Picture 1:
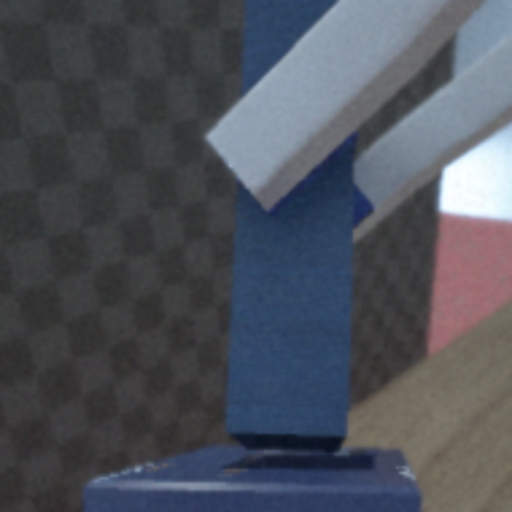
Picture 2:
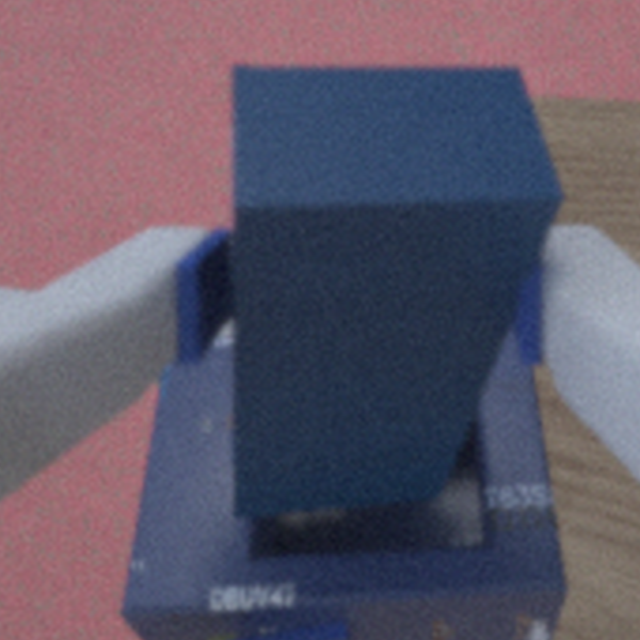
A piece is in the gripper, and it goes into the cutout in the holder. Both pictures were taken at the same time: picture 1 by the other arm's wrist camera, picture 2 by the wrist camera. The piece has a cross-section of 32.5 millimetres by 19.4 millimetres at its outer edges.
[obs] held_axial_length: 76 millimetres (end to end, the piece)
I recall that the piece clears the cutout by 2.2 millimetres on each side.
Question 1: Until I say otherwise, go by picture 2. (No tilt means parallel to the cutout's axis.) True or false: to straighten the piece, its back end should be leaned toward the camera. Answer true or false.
false
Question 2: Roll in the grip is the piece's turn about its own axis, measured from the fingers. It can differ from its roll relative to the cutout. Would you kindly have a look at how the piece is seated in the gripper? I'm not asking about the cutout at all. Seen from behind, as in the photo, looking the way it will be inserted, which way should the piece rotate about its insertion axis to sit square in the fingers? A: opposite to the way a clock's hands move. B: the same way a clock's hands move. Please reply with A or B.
B
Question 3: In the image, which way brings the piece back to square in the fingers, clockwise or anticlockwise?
clockwise
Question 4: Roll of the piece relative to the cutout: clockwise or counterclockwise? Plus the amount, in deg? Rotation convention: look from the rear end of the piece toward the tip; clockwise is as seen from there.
Counterclockwise, 6°
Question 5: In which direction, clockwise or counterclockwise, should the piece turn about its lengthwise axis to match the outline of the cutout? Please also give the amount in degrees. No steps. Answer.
Clockwise, 6°
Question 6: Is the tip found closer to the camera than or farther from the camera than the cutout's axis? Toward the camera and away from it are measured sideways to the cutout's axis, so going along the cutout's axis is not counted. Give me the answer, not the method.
Farther
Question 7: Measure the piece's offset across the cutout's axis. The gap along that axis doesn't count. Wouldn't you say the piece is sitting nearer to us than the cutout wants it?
No
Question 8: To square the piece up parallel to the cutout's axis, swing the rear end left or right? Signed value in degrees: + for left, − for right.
9
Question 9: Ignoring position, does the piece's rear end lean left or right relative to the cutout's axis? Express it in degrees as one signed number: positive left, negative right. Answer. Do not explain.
-9
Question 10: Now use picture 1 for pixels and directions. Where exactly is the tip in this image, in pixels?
(290, 443)
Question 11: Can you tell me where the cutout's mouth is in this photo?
(309, 458)
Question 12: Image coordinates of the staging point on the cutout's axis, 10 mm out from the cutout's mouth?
(309, 406)
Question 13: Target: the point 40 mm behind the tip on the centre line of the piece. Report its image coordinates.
(297, 236)
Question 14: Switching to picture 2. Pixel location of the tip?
(333, 448)
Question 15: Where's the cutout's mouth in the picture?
(372, 472)
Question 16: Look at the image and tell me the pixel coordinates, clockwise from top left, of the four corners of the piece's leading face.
(231, 400), (420, 387), (439, 498), (233, 519)
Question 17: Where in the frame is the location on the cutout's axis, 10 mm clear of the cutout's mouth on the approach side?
(368, 445)
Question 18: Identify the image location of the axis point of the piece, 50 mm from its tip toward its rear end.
(365, 273)
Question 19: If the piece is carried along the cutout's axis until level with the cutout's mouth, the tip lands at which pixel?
(335, 457)
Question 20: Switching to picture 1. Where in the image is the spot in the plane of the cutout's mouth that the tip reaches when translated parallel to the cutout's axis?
(290, 461)
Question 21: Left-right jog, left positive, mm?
-4 mm
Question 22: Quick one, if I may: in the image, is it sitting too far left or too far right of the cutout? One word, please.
left
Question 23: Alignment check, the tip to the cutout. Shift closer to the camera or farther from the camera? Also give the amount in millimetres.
Farther, 6 mm
